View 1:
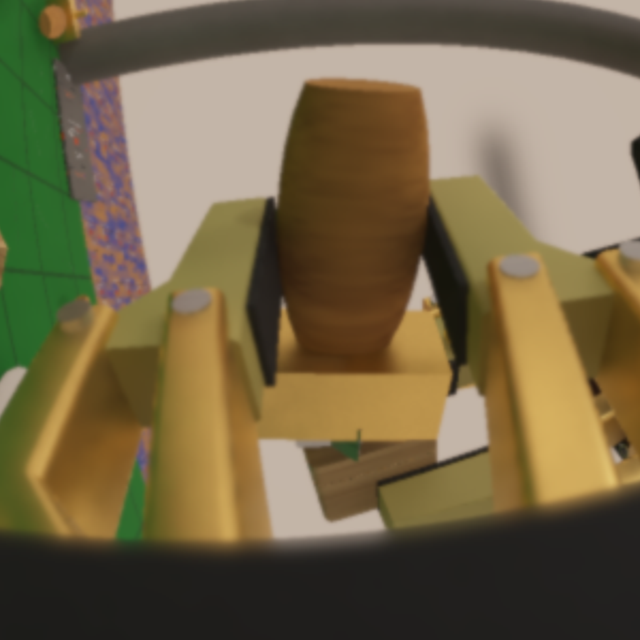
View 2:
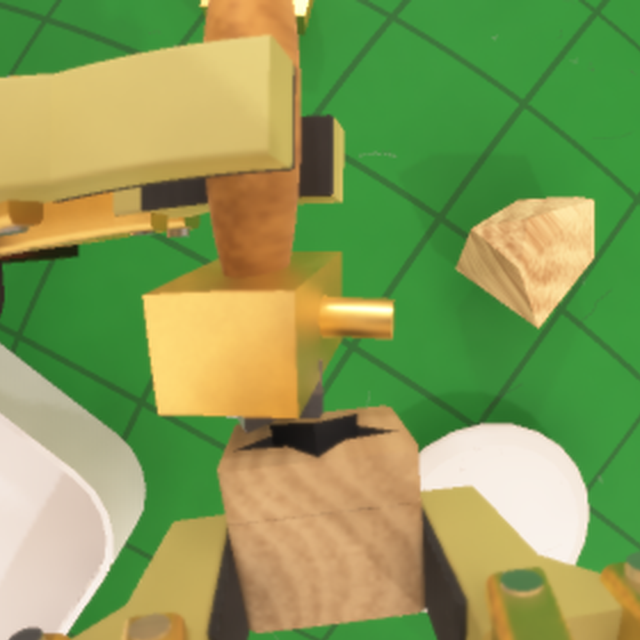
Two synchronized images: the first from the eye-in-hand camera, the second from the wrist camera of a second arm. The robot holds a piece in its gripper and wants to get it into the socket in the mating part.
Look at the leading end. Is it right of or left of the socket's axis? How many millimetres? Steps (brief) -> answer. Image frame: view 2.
Leading end at (264,407), socket at (315,433)
Gap along the axis ≈ 3.6 mm
Pushed straight in, it lands at (267,429)
Its miss has a component of 46.4 px left
Scale that way ≈ 6.7 px/mm
Offset = 46.4 / 6.7 = 6.9 mm
So: 6.9 mm left
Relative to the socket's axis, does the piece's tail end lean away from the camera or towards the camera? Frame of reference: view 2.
towards
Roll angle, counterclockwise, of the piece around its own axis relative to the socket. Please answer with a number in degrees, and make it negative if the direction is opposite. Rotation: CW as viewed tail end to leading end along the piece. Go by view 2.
-13
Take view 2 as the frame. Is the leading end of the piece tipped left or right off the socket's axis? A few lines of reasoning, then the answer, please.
Leading end at (264,407)
50 mm back along its center line: (253,70)
If it were straight, that would be at (228,87)
The difference has a component of 27.1 px right
At about 7.32 px/mm, that's 27.1 / 7.32 = 3.7 mm
Its tail end leans asin(3.7 / 50) = 4° that way, so its leading end points left
So: left
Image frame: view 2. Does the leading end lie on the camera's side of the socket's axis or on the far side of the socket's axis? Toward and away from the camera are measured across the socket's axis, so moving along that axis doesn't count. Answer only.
far side
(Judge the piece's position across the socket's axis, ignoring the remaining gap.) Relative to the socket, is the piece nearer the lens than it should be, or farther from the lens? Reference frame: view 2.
Farther
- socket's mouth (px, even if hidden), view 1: (357,403)
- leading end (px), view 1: (337,426)
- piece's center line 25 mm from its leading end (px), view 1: (344,323)
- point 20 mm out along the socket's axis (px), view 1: (348,336)
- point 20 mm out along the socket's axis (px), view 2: (299,295)
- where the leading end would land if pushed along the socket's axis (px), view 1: (339,437)
